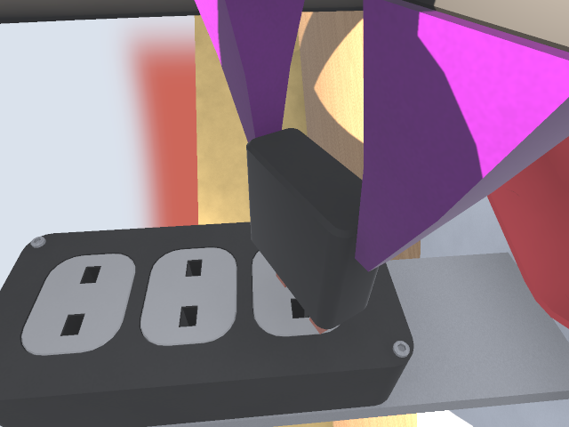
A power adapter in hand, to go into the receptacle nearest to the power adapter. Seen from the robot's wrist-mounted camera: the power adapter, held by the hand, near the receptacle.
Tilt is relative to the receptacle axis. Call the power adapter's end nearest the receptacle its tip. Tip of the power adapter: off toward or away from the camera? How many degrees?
Toward, 2°
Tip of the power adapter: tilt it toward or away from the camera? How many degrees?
Away, 2°
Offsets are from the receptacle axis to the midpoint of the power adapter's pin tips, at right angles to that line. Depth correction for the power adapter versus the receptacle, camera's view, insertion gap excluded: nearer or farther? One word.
farther
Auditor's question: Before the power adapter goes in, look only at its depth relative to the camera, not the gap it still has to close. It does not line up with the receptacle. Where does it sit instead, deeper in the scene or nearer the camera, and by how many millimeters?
Nearer the camera, 11.6 mm
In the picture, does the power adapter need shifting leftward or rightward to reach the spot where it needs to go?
It needs shifting leftward.
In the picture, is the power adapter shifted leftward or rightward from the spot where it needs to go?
It's shifted rightward.
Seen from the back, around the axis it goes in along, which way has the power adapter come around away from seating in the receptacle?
Counterclockwise
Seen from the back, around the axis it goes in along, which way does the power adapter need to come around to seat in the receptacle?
Clockwise
